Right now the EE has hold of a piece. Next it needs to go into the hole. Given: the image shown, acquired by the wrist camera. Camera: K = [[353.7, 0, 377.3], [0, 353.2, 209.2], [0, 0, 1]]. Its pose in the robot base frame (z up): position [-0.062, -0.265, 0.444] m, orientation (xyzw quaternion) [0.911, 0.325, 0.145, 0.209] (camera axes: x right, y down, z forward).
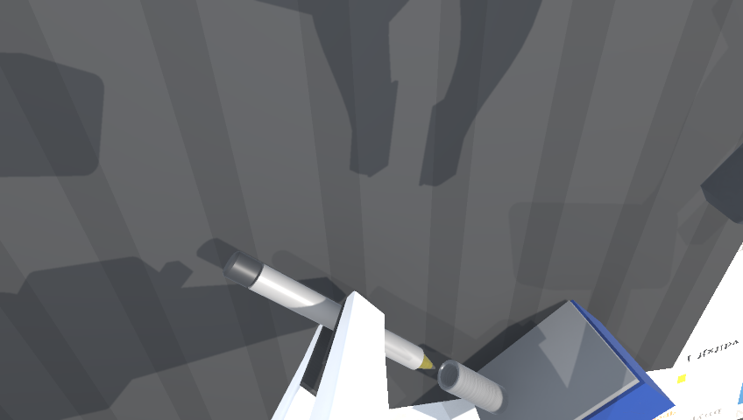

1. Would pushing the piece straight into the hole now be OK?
Yes. It's lined up and straight, so guide it straight in.
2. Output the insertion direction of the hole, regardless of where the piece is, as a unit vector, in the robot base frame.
[1.00, 0.00, 0.00]
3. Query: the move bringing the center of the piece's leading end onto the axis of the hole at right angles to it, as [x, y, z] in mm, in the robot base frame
[0.0, 0.0, -0.3]
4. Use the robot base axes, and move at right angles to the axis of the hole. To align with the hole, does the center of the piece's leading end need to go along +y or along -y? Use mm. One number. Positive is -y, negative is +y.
0.0
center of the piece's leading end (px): [434, 368]
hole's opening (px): [448, 374]
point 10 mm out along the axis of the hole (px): [434, 367]
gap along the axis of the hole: 9.9 mm
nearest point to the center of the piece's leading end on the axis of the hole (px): [434, 367]
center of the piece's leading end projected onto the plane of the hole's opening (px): [448, 375]
